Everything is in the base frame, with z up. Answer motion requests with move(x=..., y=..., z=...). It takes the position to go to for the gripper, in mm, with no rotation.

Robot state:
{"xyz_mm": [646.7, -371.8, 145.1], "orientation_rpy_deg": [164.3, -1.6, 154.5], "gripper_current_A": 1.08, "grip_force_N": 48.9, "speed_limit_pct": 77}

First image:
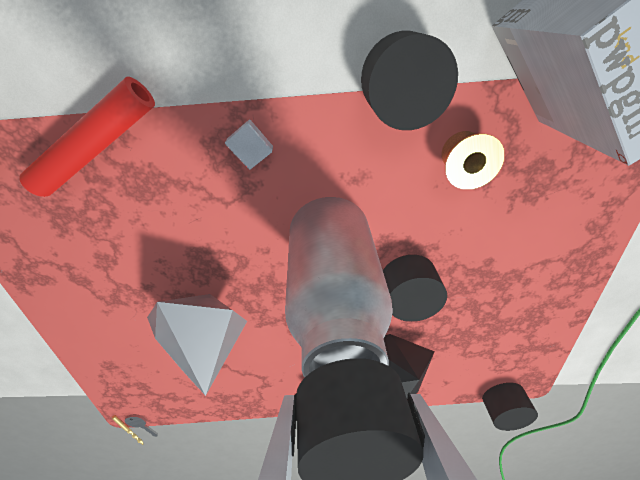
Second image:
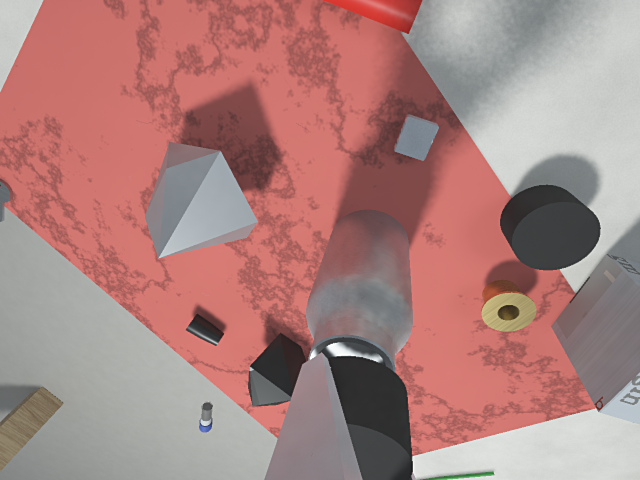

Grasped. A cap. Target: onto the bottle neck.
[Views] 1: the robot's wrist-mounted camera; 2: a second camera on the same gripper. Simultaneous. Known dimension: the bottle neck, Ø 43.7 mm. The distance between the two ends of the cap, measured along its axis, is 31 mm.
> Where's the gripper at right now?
[646.7, -371.8, 145.1]
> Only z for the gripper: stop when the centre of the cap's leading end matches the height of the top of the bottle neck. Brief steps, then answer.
Now at [646.7, -371.8, 145.1]
Move by [0.0, 0.0, -15.0]
x: 646.7 + 0.0 = 646.7
y: -371.8 + 0.0 = -371.8
z: 145.1 - 15.0 = 130.1
=> move(x=646.7, y=-371.8, z=130.1)
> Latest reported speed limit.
77%
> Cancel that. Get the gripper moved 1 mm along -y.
move(x=646.7, y=-372.8, z=145.1)
